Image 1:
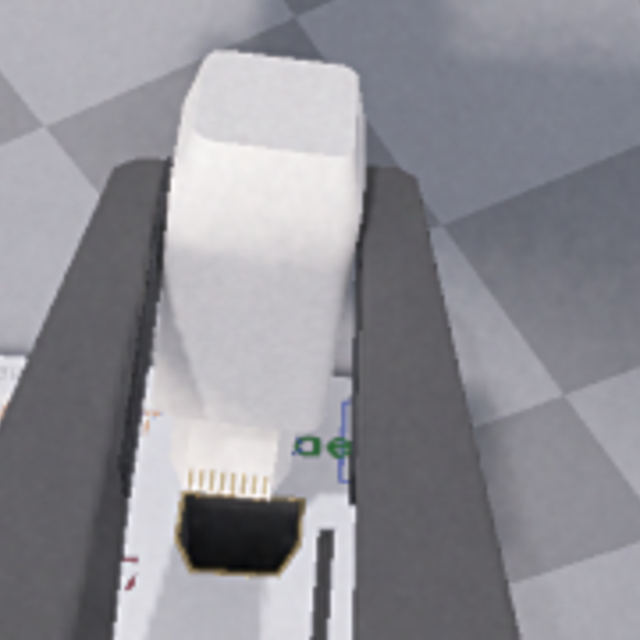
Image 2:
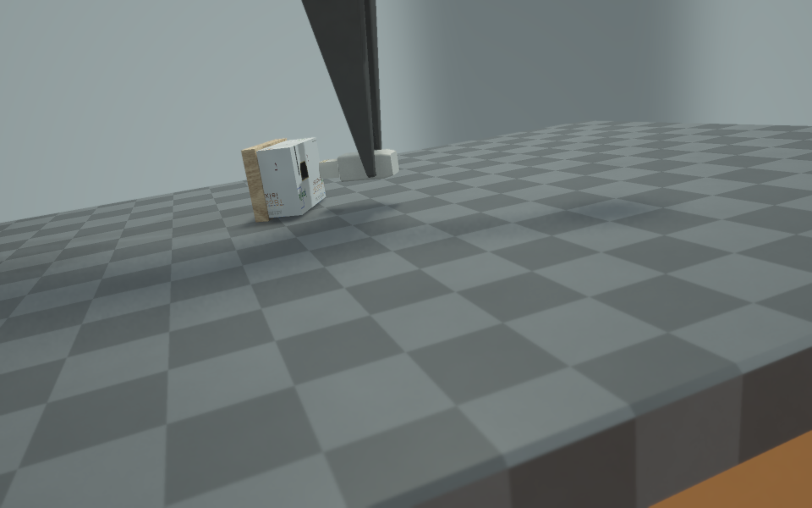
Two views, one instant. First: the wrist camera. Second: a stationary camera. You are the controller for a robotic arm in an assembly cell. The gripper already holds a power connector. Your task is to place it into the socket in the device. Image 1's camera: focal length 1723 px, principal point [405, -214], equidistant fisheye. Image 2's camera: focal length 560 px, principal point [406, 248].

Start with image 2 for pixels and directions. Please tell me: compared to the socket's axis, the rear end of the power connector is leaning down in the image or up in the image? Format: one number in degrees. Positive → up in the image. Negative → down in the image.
-1
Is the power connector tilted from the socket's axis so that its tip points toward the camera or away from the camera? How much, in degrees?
away, 7 degrees
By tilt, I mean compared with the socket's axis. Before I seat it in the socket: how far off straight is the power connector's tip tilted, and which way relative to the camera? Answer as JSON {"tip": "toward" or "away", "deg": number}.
{"tip": "away", "deg": 7}
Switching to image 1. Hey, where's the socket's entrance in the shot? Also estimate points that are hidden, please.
[238, 534]
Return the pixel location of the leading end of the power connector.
[229, 458]
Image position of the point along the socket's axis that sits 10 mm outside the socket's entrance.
[235, 478]
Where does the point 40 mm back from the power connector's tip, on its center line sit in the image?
[267, 182]
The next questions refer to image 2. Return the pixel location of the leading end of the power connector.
[322, 169]
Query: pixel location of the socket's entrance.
[303, 170]
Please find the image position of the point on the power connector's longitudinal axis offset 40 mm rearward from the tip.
[380, 164]
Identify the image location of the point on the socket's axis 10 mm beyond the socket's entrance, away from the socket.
[318, 169]
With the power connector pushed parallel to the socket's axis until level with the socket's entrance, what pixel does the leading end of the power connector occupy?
[304, 171]
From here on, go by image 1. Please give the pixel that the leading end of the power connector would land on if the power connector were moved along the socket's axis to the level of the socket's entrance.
[234, 530]
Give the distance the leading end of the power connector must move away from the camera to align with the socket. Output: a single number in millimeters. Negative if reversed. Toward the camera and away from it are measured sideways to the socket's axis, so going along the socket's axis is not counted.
-0.6
